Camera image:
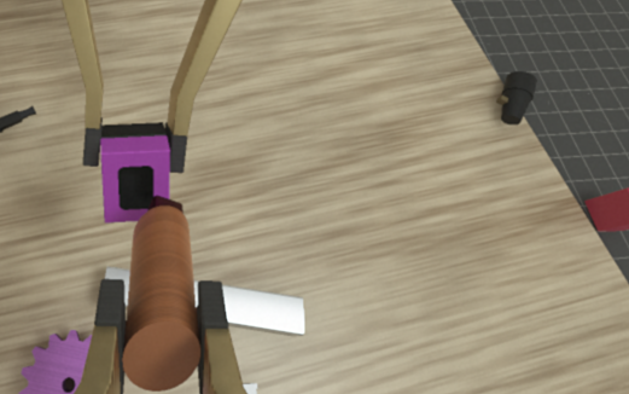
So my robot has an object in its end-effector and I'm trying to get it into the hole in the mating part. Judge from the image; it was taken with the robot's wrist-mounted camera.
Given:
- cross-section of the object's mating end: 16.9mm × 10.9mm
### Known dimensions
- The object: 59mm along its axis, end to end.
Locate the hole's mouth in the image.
[136, 188]

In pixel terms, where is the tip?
[160, 217]

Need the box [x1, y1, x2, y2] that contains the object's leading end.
[139, 194, 182, 239]

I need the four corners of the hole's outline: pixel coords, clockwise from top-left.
[117, 167], [153, 165], [154, 208], [119, 210]

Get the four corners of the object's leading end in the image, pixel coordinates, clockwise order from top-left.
[155, 194], [182, 203], [166, 239], [139, 230]

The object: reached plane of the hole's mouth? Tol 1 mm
No

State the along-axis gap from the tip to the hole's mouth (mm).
12

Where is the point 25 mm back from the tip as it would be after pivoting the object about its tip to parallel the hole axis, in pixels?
[169, 268]

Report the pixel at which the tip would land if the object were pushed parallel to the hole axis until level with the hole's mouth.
[157, 196]

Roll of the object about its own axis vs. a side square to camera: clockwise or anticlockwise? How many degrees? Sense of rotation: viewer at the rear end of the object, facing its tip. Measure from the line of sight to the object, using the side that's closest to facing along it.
21 degrees clockwise

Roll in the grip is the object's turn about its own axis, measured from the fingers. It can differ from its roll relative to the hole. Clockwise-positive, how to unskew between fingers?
-21°

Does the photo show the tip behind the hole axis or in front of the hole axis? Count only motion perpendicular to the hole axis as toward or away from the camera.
Behind

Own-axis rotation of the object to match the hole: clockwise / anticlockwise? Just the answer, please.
Anticlockwise

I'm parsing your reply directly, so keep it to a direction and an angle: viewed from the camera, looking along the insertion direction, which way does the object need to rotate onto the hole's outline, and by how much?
counterclockwise 21°

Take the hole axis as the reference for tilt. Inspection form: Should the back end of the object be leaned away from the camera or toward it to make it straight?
The back end should be leaned 4° away from the camera.

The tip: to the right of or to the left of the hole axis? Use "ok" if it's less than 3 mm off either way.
Right

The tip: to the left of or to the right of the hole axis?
Right

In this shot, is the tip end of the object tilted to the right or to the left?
It's tilted to the right.

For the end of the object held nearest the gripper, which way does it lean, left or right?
left
